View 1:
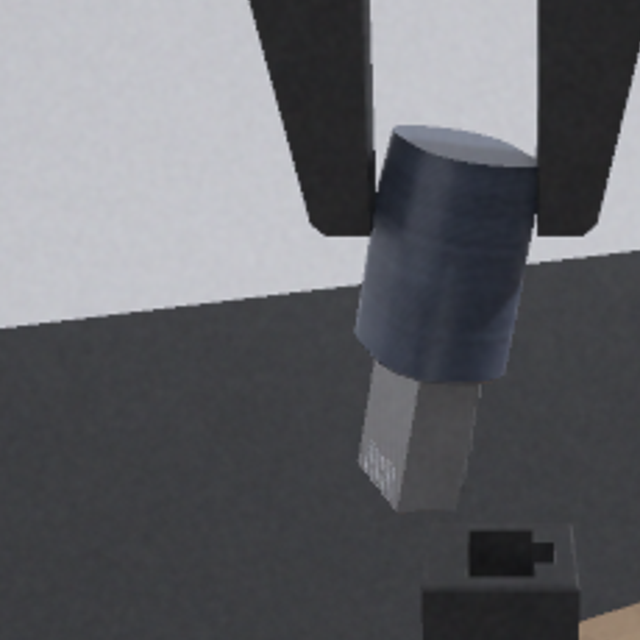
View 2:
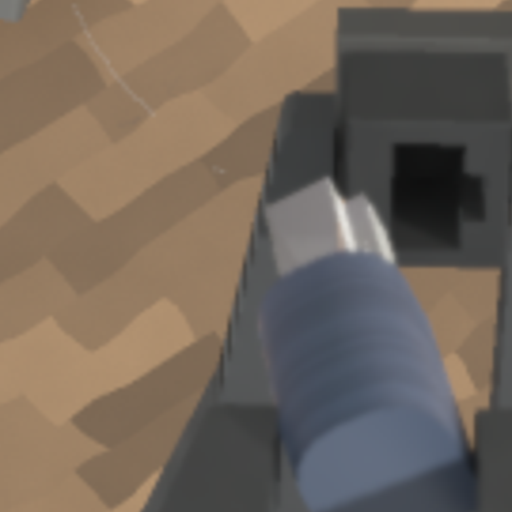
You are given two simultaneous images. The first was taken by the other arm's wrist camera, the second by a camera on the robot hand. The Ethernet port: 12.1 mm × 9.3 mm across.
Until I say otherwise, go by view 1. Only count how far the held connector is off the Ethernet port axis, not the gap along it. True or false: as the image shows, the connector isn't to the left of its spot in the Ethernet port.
False

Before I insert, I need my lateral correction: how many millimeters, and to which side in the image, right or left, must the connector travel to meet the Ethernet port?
10.1 mm, right

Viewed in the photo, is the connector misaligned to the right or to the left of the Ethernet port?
Left

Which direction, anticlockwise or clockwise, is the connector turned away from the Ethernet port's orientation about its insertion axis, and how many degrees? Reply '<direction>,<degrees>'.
anticlockwise,25

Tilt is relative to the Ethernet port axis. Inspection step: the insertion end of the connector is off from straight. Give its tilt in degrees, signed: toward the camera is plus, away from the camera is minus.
-2°

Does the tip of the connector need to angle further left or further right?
Further right
